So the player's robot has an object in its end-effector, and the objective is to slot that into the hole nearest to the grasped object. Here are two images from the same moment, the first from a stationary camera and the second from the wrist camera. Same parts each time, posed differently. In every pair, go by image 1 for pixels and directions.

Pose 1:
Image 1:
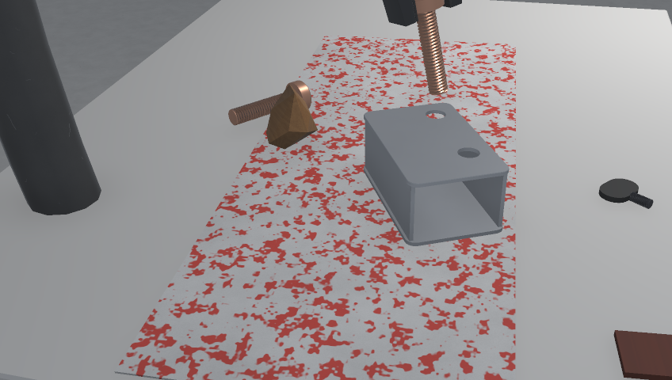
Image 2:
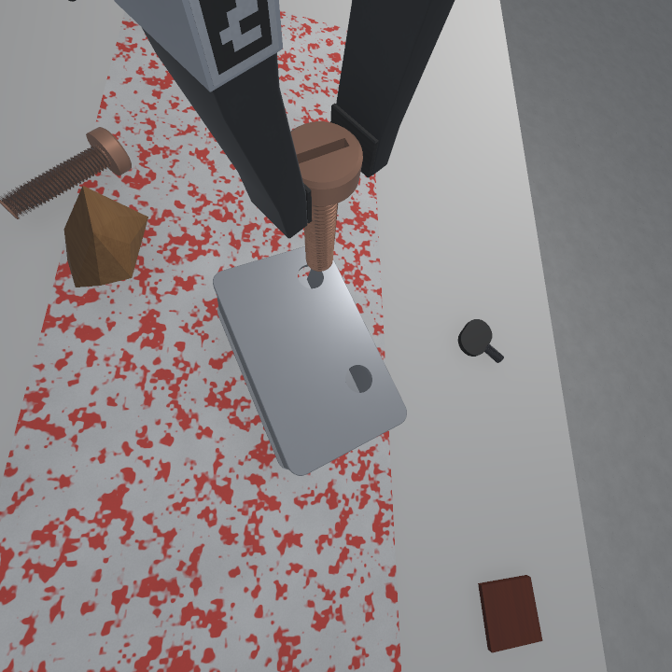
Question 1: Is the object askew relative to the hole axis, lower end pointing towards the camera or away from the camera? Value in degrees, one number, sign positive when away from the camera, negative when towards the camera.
0

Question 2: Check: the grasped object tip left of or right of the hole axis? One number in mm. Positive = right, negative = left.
1

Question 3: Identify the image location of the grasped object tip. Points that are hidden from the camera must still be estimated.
(438, 91)

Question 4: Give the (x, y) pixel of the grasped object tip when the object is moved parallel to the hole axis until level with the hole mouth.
(437, 113)

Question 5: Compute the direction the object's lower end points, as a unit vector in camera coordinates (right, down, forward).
[0.22, 0.86, 0.47]

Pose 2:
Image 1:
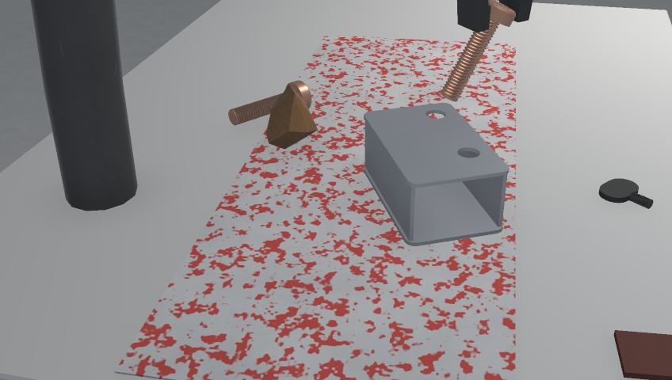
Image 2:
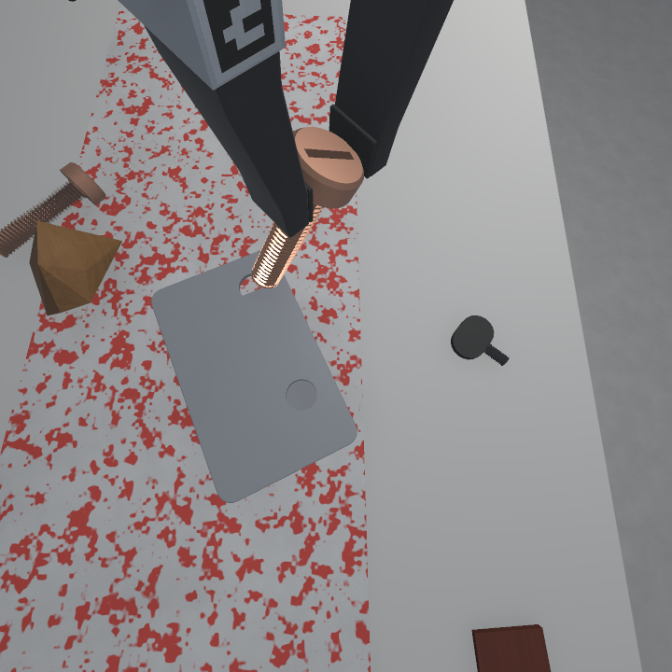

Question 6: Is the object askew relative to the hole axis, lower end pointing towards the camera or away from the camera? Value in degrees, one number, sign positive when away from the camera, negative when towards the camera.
-9

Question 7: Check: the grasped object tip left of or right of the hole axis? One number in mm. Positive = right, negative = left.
9

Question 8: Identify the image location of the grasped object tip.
(448, 97)

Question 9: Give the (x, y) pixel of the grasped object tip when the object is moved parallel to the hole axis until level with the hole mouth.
(447, 116)

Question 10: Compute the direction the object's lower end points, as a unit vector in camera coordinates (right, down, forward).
[-0.42, 0.82, 0.38]

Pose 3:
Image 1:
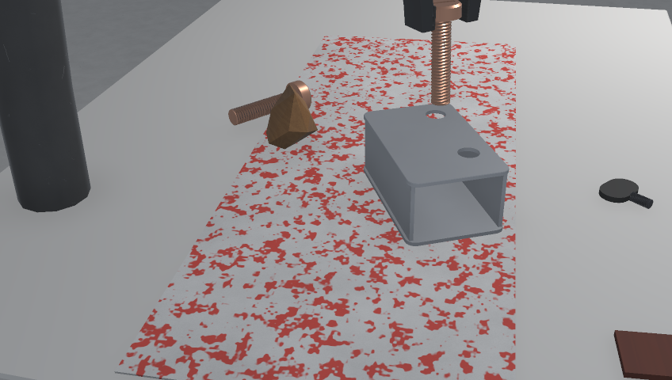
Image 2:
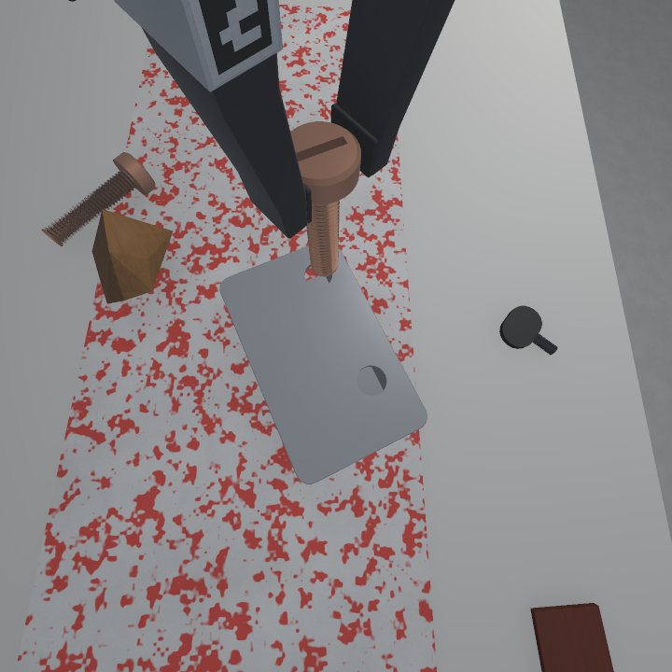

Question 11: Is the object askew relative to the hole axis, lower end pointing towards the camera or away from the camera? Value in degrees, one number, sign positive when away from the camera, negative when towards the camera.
-3

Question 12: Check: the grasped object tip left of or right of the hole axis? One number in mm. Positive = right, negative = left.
3

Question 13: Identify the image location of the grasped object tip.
(440, 102)

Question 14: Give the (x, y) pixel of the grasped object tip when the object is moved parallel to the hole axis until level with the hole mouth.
(439, 113)

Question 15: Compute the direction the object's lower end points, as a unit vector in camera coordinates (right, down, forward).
[0.05, 0.89, 0.45]

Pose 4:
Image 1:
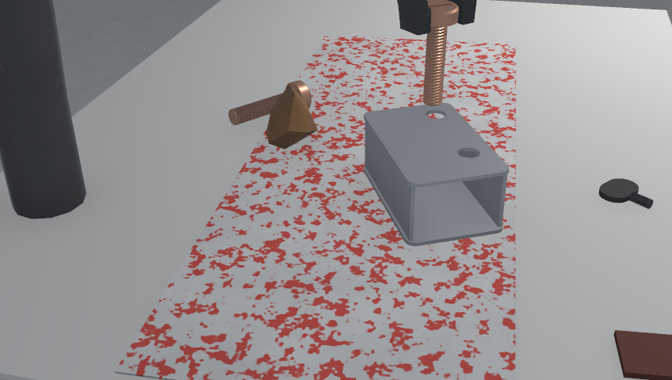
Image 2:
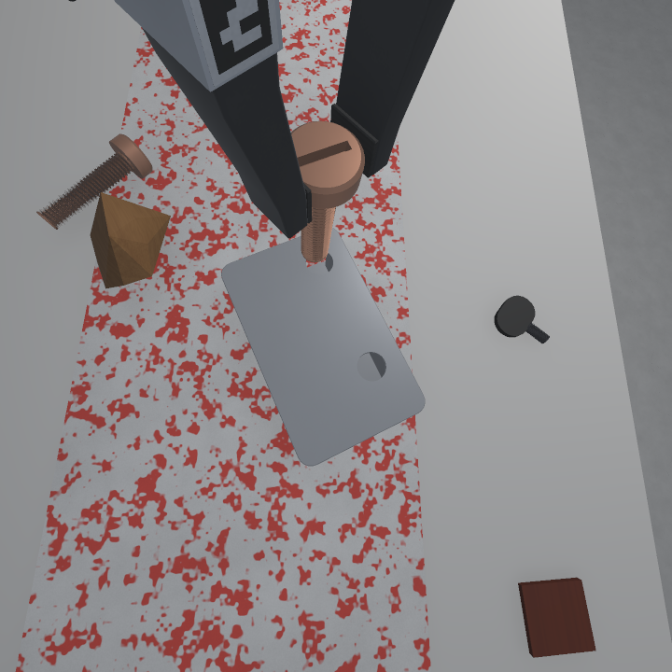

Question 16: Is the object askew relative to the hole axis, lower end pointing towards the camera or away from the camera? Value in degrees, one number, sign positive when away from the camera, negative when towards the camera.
3

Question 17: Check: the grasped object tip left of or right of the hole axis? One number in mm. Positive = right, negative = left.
-3

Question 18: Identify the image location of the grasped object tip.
(432, 101)

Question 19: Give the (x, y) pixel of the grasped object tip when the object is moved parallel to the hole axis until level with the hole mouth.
(431, 112)

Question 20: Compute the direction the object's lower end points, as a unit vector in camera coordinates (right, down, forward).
[0.01, 0.83, 0.55]

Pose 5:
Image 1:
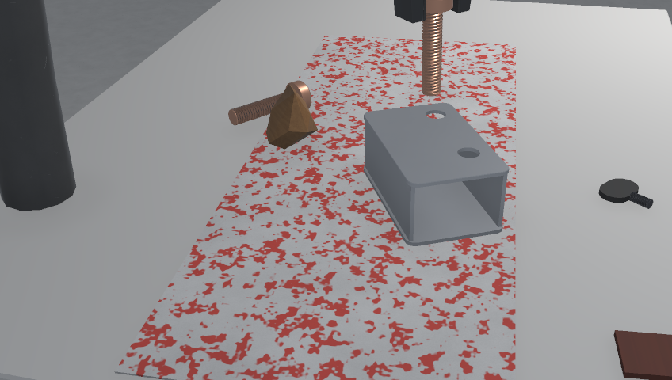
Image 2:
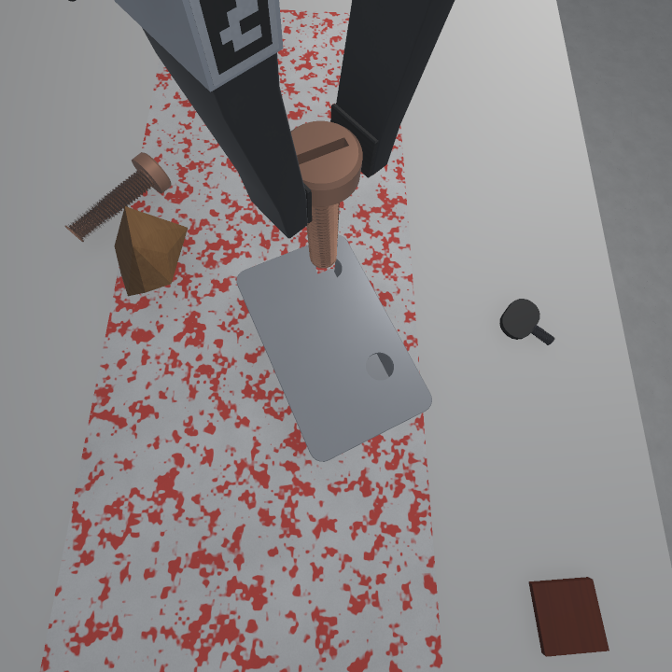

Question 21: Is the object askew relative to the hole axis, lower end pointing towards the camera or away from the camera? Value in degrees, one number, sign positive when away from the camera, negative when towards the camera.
1

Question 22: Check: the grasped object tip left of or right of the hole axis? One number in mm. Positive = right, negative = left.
-4

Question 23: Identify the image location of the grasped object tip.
(431, 92)

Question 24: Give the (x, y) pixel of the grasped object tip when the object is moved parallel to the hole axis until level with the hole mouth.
(430, 115)

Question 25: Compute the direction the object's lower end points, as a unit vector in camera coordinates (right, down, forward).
[0.05, 0.85, 0.52]
